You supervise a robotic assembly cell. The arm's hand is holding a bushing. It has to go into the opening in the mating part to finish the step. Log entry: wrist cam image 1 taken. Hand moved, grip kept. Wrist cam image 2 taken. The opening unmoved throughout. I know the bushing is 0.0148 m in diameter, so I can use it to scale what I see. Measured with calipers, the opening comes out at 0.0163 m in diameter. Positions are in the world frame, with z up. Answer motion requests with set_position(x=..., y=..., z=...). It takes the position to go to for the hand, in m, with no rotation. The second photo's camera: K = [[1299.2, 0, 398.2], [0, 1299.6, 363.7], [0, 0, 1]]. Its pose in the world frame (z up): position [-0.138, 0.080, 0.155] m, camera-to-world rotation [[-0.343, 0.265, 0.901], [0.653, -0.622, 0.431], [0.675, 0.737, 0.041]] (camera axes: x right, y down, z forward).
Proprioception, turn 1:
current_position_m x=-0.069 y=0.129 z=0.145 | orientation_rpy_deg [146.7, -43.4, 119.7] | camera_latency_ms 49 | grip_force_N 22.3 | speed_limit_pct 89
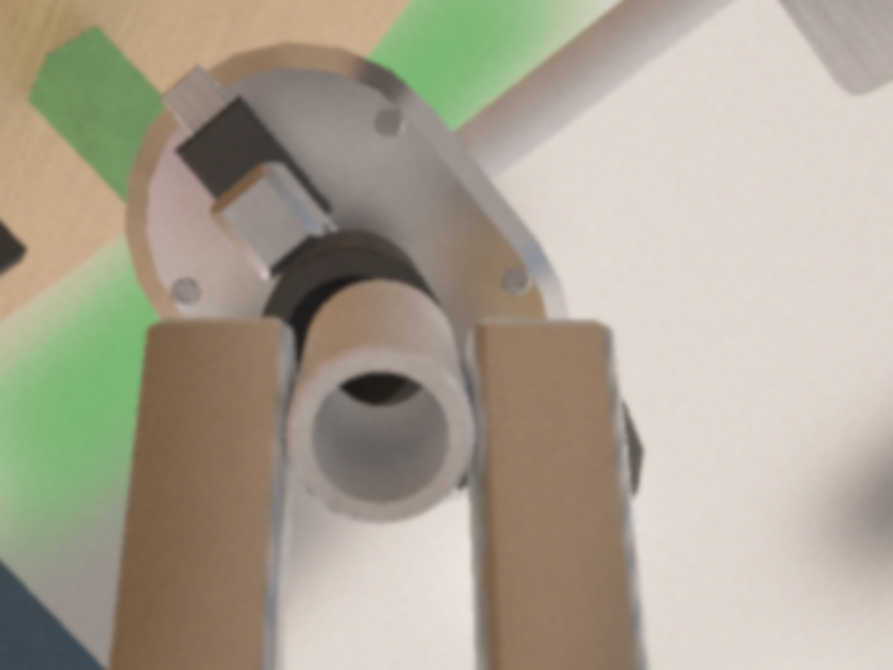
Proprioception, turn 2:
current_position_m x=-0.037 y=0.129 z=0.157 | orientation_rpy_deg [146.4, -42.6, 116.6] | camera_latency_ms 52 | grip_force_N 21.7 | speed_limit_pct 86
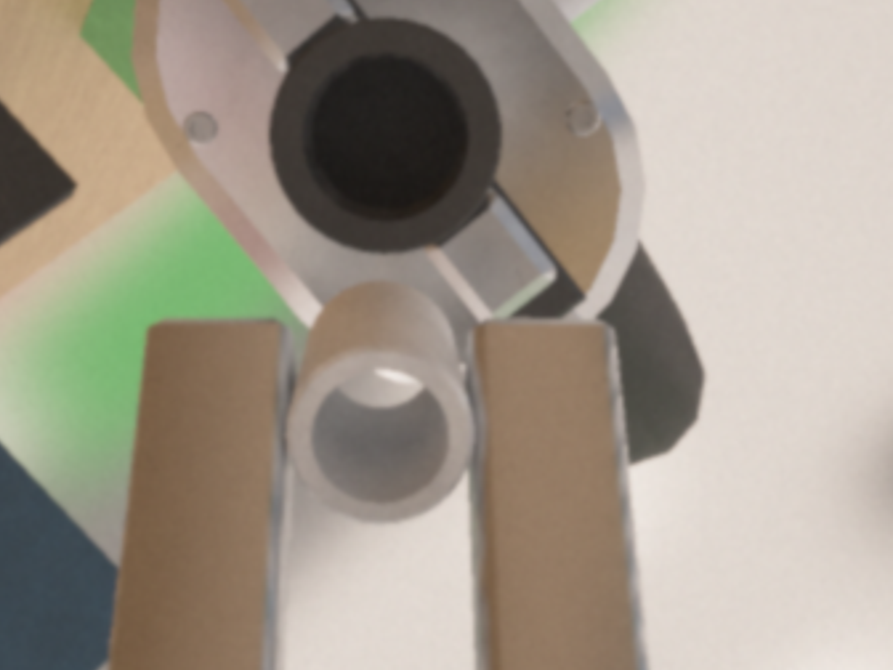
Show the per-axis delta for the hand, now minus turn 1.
x=0.032 y=0.000 z=0.012
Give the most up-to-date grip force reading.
21.7 N
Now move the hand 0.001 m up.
set_position(x=-0.037, y=0.129, z=0.158)
